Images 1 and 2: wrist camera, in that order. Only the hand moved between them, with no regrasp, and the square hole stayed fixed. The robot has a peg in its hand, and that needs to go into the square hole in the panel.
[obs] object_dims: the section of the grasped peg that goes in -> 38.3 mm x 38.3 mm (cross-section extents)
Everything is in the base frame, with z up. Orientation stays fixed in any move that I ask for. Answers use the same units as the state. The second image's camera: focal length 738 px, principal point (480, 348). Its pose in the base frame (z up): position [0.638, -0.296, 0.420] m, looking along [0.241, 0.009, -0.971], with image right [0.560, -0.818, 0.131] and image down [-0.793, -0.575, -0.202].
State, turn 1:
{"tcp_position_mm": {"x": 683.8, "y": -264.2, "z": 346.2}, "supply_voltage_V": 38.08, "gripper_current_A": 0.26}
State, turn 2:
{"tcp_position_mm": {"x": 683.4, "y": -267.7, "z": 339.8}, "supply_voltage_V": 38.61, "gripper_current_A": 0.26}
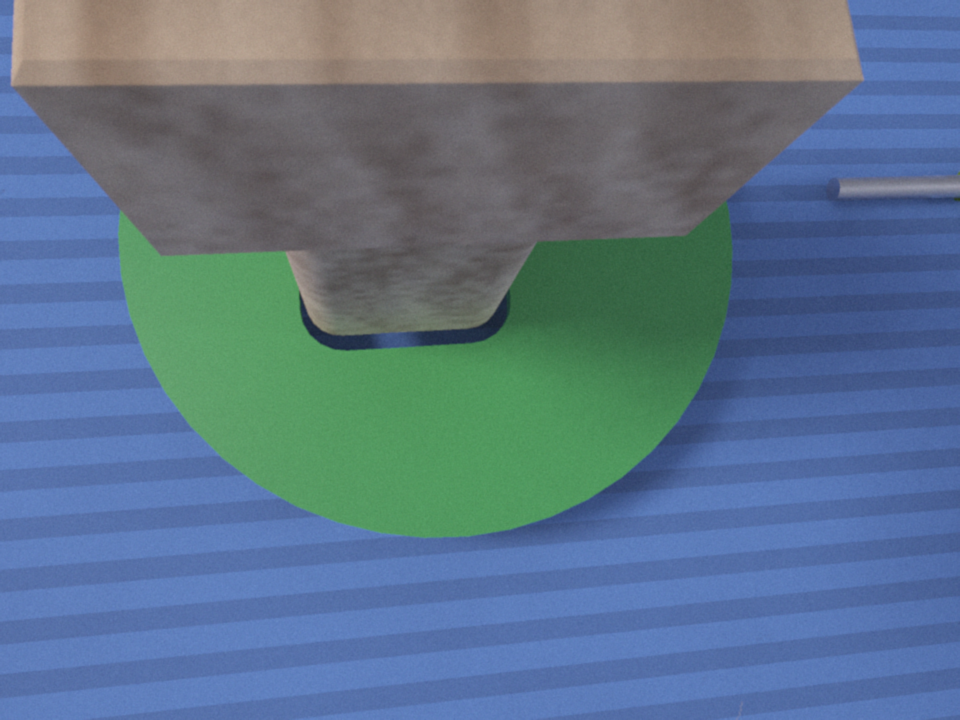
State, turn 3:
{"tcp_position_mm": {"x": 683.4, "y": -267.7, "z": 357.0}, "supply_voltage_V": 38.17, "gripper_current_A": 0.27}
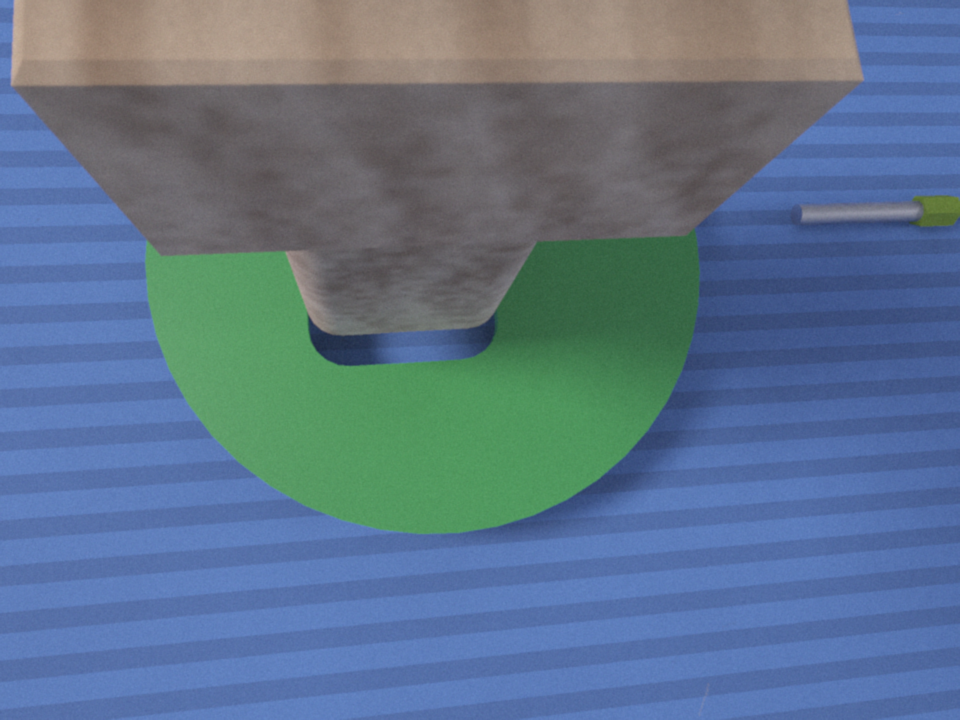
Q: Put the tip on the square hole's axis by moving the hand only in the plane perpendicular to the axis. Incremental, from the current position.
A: {"x": 0.2, "y": -0.8, "z": 0.0}
